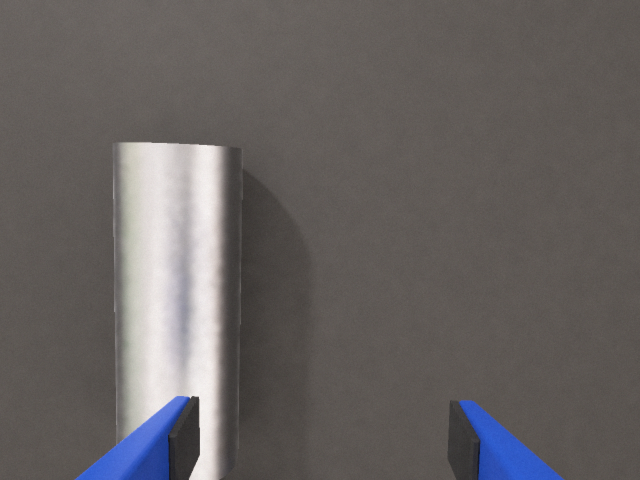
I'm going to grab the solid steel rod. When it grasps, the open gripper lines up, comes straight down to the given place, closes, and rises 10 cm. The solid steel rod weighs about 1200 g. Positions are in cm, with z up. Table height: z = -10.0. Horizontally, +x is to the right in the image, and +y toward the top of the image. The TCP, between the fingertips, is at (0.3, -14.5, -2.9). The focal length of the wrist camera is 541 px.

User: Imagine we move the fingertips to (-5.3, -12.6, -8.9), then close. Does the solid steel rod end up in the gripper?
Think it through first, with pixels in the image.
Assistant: Open fingertips: (85, 298) and (259, 300)
Their height above the table: 1.1 cm
Way in: clear.
The fingers overlap it by 3.1 cm from their tips.
Width at the pads: 4.1 cm
Once gripped, the pads press on it head-on.
Weight: about 1200 g
Center of mass: (179, 308), 0.1 cm horizontally from the middle of where it's gripped
The pads can hold that.
Answer: Yes
